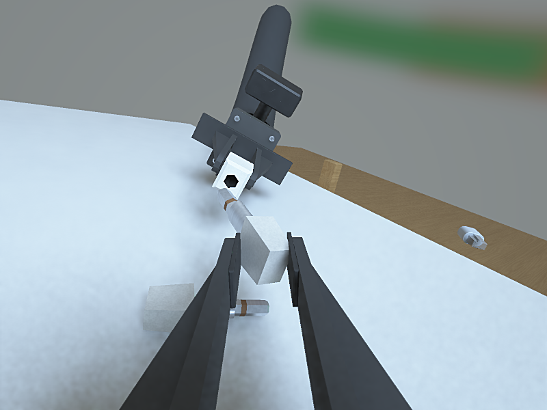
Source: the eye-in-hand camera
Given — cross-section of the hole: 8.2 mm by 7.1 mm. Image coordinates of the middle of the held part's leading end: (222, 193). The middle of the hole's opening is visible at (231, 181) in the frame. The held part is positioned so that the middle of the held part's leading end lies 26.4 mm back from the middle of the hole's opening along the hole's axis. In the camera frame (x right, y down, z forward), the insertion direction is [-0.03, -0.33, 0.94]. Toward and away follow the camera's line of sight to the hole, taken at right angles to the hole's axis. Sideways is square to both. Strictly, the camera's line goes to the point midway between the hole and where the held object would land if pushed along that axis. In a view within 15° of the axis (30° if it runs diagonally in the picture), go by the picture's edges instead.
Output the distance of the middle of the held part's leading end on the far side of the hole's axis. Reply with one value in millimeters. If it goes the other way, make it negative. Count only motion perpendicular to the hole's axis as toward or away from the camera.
-0.8
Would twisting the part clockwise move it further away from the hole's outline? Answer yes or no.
No
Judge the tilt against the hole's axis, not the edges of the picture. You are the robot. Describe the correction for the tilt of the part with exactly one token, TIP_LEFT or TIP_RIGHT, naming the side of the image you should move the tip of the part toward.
TIP_RIGHT
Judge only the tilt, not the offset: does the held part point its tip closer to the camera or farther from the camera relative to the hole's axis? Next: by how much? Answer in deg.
3.6° closer
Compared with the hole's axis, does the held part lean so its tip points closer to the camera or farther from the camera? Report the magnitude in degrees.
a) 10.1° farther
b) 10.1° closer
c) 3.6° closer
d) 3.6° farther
c
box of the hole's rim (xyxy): [223, 174, 238, 187]
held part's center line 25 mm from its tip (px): (244, 223)
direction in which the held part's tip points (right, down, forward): [-0.47, -0.52, 0.72]
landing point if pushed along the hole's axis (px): (228, 178)
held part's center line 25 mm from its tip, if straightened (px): (214, 212)
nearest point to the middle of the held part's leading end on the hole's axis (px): (225, 196)
